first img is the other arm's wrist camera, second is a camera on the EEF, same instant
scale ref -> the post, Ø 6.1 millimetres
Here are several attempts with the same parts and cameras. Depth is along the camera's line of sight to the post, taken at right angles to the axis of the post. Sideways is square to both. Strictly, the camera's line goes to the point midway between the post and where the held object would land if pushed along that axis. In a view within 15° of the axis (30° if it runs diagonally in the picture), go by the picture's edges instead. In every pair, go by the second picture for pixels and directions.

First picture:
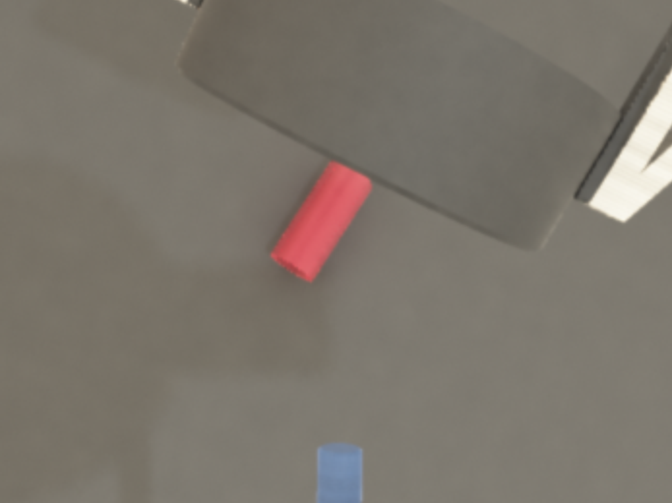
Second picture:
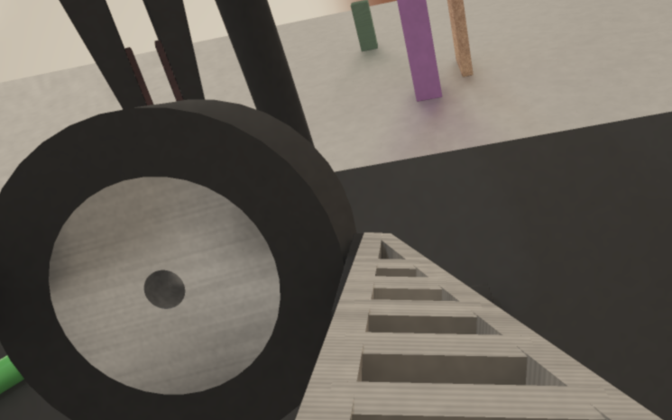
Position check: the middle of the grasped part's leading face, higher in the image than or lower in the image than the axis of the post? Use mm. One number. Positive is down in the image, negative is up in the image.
6.4

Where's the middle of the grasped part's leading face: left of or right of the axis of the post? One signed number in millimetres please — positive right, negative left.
-0.5
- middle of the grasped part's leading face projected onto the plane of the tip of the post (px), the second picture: (192, 192)
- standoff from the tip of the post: 39.6 mm

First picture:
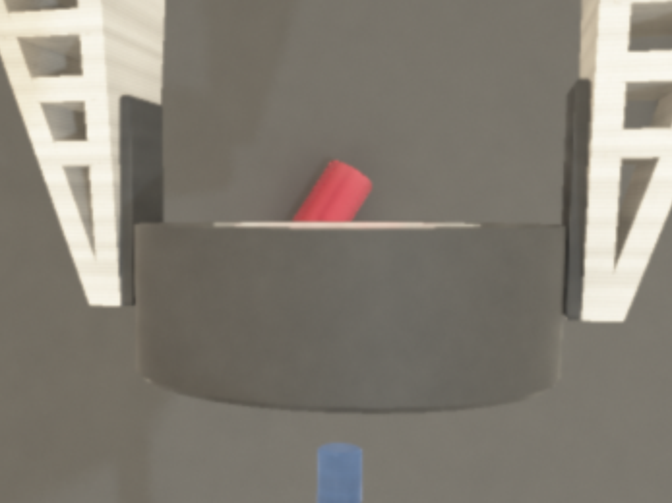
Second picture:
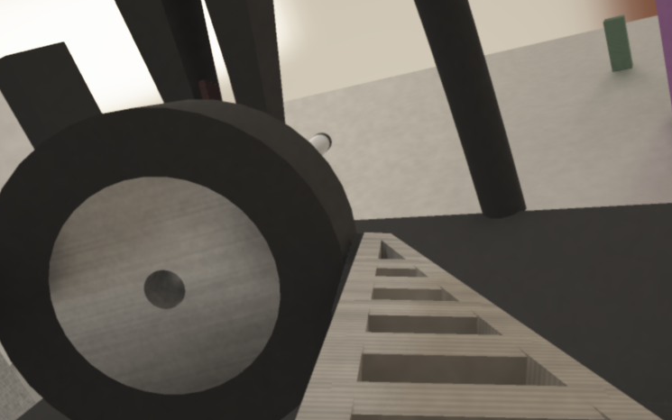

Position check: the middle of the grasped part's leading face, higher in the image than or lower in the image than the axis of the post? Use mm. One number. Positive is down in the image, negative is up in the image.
0.0

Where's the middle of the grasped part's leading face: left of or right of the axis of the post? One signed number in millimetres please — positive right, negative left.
0.0
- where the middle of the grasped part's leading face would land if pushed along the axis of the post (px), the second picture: (231, 227)
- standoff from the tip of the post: 10.8 mm

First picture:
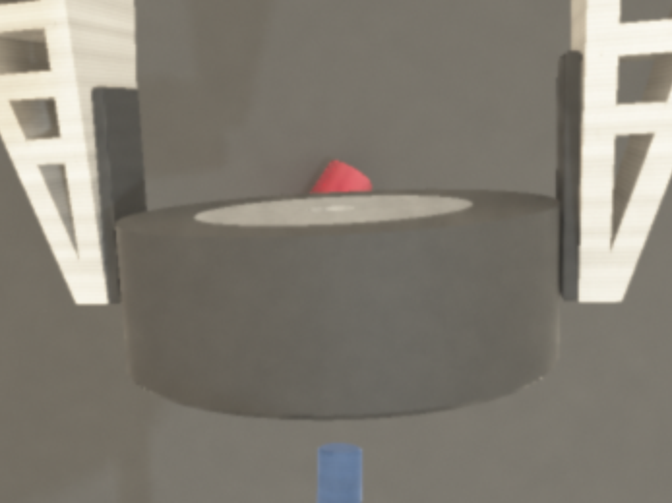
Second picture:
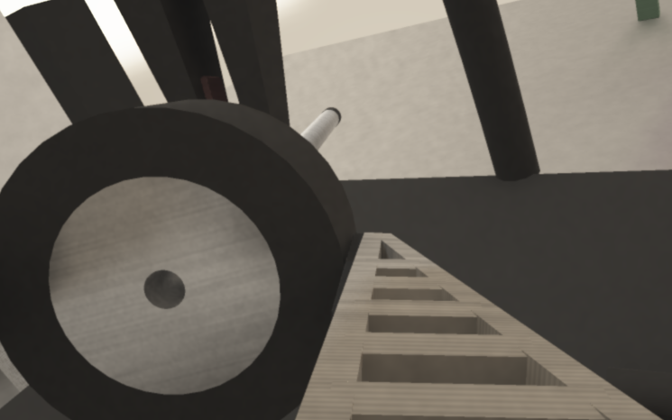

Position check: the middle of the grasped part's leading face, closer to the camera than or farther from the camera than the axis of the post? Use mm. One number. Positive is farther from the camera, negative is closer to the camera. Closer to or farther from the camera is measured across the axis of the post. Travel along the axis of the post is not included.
-1.9
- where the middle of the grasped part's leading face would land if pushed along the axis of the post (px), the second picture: (236, 218)
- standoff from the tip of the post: 13.0 mm

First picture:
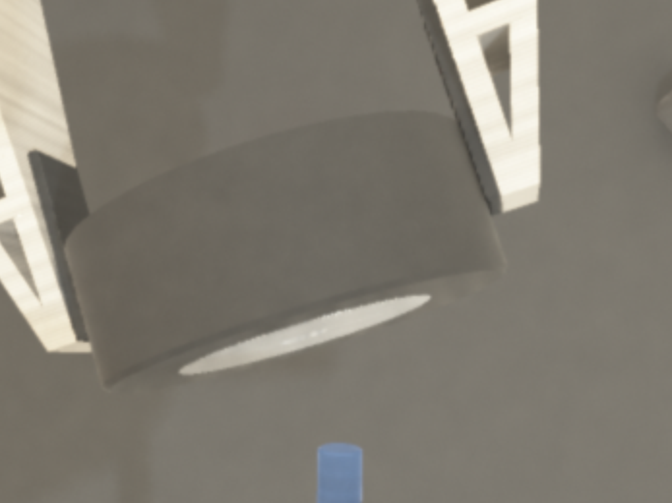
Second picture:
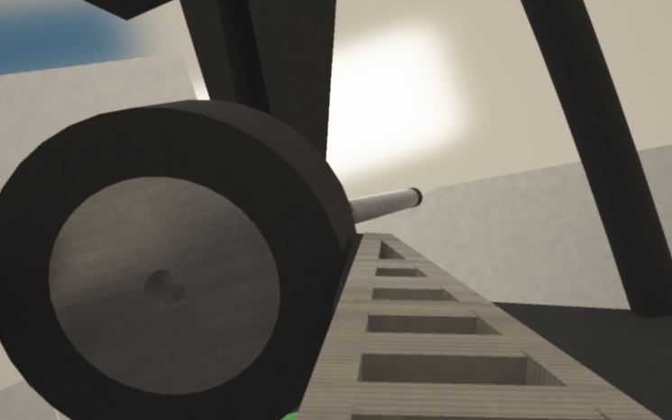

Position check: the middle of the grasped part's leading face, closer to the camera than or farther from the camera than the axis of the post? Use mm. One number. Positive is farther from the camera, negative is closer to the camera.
-5.2

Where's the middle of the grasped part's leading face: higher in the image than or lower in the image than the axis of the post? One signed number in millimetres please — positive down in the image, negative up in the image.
-0.2
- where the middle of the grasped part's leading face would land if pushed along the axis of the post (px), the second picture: (260, 233)
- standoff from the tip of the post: 15.3 mm

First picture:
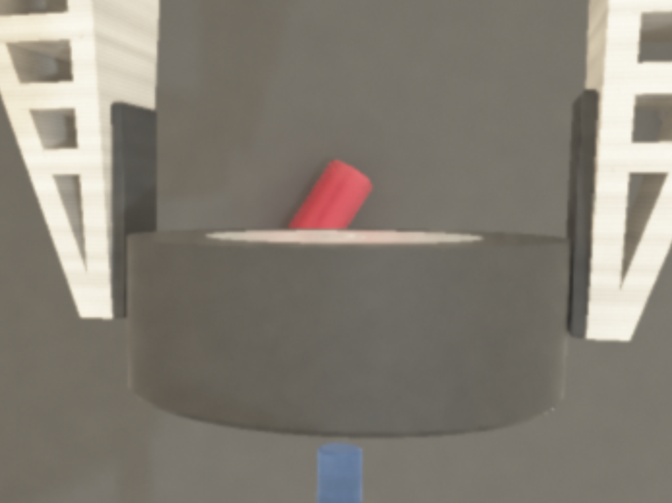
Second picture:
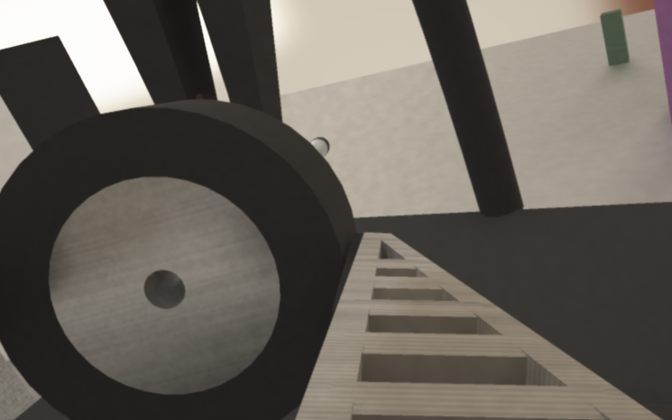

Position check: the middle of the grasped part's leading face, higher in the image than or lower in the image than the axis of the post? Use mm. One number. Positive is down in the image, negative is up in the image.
-3.6

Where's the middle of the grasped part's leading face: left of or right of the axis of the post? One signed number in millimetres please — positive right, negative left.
-0.1
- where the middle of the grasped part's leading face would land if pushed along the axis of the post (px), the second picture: (228, 228)
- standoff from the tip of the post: 9.4 mm
